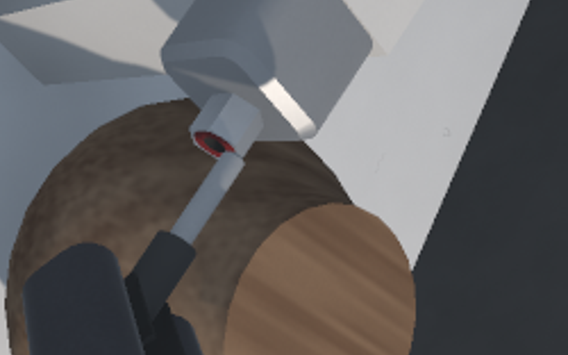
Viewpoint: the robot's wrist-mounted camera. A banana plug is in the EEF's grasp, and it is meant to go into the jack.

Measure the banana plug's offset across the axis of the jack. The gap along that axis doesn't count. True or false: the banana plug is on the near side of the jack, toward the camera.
True

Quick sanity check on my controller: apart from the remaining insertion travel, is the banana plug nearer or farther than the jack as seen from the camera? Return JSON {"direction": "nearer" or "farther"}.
{"direction": "nearer"}

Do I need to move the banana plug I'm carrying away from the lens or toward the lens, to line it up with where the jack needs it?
I need to move it away from the lens.

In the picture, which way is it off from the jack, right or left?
right

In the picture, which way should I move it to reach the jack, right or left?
left
